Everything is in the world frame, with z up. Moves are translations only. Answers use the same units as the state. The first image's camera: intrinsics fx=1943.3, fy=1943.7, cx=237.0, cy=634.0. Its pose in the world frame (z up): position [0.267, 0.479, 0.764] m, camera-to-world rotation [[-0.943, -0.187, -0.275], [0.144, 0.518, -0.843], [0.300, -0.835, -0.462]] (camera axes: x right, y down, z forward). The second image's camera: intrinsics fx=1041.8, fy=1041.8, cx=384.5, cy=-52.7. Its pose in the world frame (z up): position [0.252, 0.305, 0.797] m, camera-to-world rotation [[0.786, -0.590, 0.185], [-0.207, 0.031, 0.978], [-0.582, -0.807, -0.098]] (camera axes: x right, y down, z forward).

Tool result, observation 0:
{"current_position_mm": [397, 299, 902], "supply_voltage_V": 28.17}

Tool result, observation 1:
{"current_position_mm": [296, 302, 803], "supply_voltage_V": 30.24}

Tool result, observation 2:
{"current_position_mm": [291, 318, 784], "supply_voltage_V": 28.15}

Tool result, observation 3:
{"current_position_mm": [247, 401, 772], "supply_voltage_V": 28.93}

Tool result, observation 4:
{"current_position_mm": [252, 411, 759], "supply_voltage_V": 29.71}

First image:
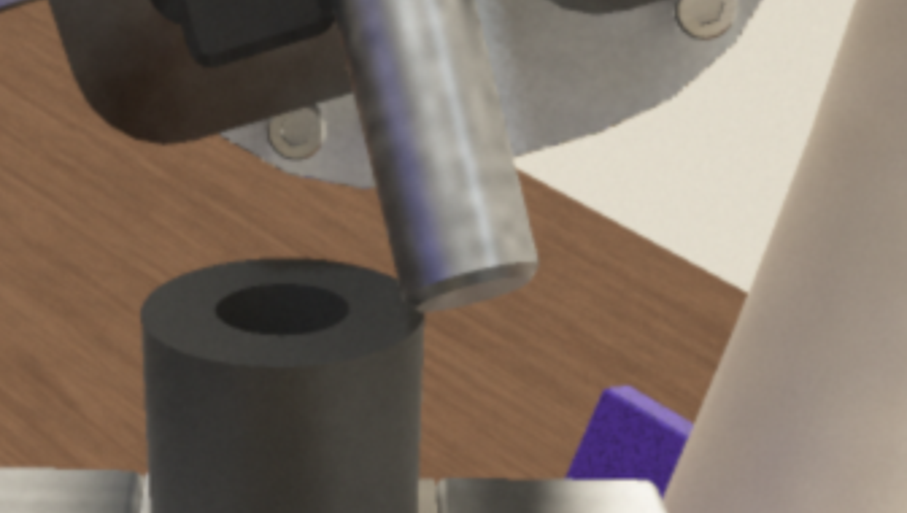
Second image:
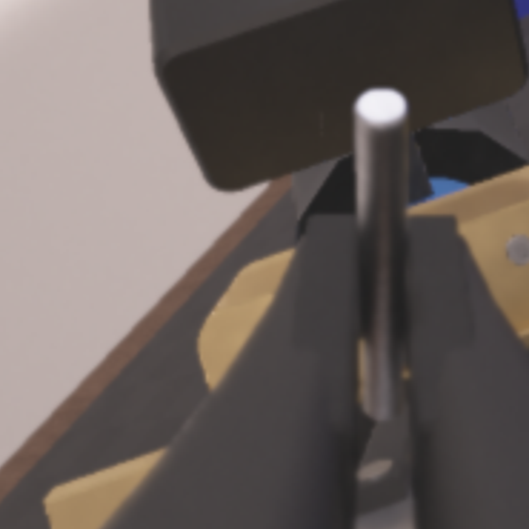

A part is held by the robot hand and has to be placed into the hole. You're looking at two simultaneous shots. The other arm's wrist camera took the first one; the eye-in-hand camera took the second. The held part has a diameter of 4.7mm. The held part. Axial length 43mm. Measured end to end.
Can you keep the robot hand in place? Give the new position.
[252, 411, 759]

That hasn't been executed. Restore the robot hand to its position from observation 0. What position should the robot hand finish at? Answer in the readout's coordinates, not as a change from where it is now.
[397, 299, 902]

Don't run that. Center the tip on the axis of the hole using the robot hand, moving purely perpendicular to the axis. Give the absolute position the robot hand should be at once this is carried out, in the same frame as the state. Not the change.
[257, 405, 757]
